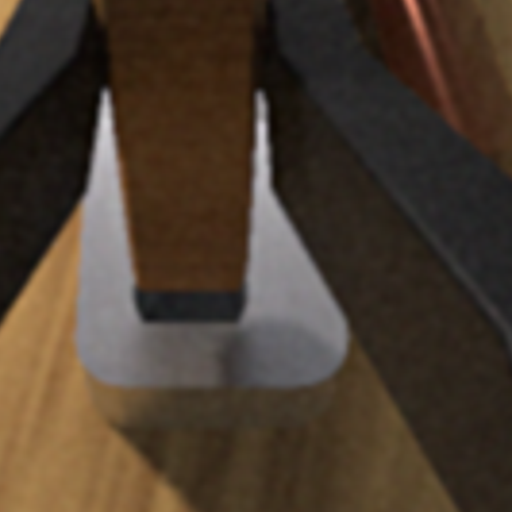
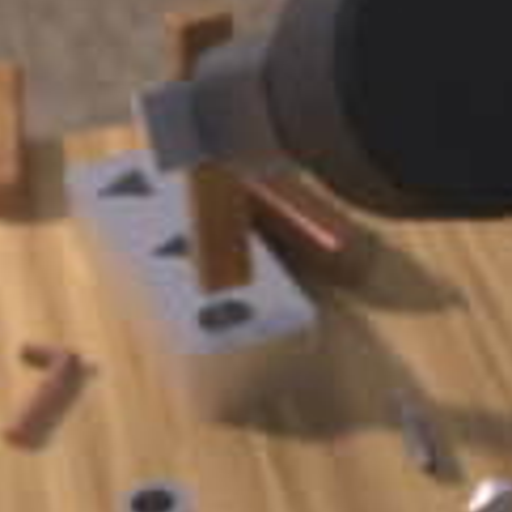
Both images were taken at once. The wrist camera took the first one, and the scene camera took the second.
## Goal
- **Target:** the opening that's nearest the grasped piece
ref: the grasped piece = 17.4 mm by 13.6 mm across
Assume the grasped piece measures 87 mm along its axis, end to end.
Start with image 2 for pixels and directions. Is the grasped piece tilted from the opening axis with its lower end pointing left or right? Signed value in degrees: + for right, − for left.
0
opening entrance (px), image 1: [190, 292]
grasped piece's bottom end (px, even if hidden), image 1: [190, 263]
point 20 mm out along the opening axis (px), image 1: [188, 237]
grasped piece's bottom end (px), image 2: [224, 283]
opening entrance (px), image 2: [227, 316]
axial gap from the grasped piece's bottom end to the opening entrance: 11.5 mm
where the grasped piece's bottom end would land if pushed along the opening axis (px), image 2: [227, 316]
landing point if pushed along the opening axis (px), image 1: [191, 292]
